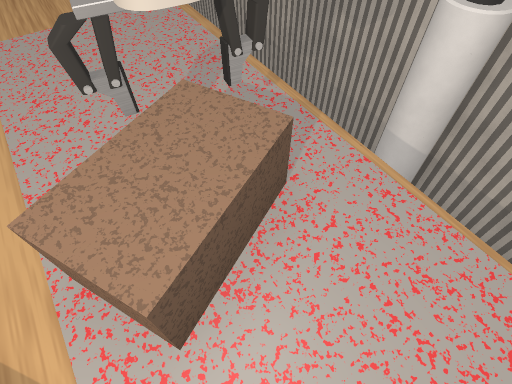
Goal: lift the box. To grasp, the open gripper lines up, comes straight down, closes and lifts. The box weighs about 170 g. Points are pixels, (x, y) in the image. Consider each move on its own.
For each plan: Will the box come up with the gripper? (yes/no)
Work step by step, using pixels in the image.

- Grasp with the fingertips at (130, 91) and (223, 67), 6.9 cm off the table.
Way in: clear.
Between the pads: nothing. They close 0.6 cm short of it.
Answer: no

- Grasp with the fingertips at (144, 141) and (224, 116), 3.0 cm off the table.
Way in: clear.
The fingers overlap it by 3.3 cm from their tips.
They meet a corner or a slope.
That's too steep for friction to hold.
Answer: no
